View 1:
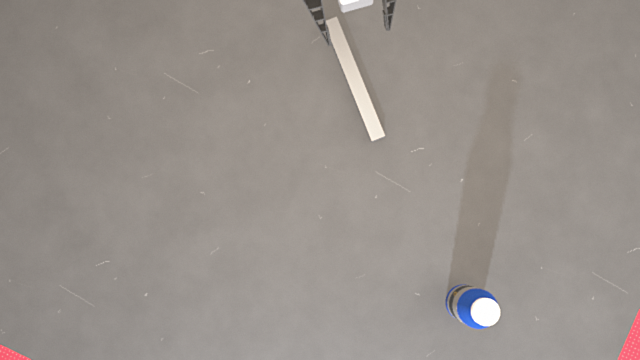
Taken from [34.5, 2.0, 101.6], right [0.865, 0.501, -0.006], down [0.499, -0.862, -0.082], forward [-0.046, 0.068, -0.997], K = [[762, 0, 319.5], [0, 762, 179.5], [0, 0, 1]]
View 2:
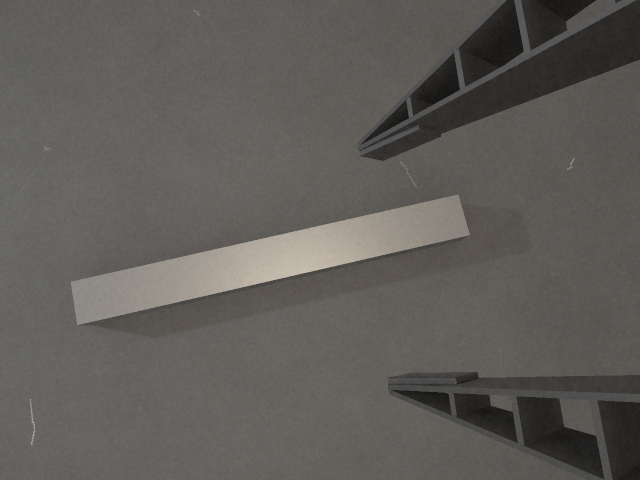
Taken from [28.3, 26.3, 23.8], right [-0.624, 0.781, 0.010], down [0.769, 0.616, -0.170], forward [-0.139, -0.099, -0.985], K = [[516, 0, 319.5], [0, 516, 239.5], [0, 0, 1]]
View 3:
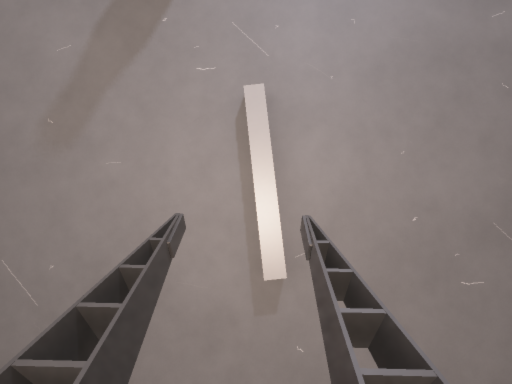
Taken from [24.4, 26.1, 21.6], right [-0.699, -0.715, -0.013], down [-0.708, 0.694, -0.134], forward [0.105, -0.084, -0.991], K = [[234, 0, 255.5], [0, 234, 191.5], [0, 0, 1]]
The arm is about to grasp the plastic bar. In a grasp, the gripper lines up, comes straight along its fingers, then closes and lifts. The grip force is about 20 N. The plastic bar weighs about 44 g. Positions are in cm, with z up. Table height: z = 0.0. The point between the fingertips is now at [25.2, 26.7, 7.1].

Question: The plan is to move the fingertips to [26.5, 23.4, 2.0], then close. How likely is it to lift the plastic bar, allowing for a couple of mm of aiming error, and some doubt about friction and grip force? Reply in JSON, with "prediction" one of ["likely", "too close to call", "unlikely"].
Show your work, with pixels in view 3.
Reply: Open fingertips: [222, 182] and [306, 183]
Their height above the table: 2.0 cm
Way in: clear.
Between the pads: nothing. They close 0.2 cm short of it.
Answer: {"prediction": "unlikely"}

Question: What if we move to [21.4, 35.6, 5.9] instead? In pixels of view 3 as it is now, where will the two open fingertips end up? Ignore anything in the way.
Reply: [125, 366] and [240, 369]

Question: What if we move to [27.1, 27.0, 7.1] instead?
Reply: [161, 202] and [276, 203]
